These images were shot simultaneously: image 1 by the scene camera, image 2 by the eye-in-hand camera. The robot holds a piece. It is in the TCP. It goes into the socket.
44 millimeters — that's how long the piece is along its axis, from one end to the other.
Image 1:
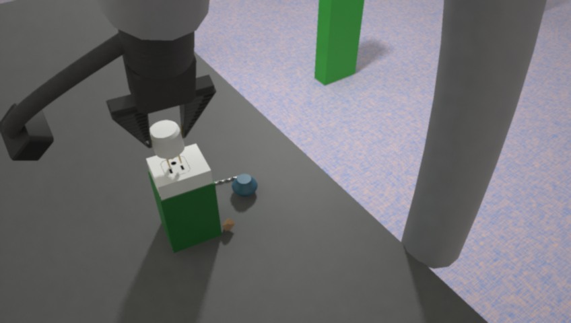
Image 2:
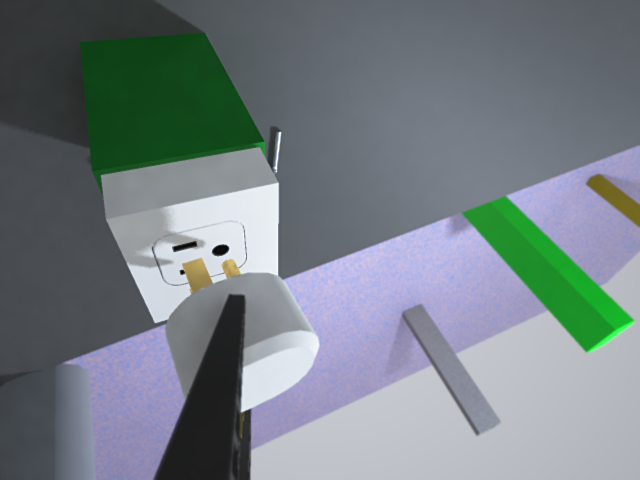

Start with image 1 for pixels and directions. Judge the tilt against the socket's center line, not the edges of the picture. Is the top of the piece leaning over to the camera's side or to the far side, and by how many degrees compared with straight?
To the far side, 4 degrees.

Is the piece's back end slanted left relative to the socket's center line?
Yes

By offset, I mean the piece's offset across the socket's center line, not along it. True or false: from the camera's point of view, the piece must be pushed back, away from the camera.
False

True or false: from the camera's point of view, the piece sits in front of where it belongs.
False

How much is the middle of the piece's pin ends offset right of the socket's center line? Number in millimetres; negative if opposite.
-0.4

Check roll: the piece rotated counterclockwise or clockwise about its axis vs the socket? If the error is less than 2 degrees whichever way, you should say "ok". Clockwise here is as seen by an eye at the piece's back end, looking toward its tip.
ok
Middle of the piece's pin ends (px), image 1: (173, 161)
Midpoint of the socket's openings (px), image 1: (175, 166)
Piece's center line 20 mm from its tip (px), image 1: (169, 146)
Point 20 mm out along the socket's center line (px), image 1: (172, 152)
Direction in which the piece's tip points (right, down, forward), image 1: [0.09, 0.76, 0.64]
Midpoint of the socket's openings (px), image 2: (203, 254)
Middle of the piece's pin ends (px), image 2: (210, 268)
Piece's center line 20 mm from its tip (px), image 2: (231, 314)
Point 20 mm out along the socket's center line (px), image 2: (217, 302)
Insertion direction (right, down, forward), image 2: [-0.40, -0.72, 0.57]
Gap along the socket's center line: 7.0 mm
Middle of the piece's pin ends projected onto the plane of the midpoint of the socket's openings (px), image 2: (206, 253)
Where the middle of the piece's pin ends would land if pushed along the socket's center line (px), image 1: (174, 166)

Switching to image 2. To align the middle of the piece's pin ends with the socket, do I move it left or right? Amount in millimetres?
0.9 mm left

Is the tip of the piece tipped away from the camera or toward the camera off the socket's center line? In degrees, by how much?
4 degrees away

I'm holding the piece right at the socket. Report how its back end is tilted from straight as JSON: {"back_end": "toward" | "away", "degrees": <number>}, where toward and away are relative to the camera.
{"back_end": "toward", "degrees": 4}
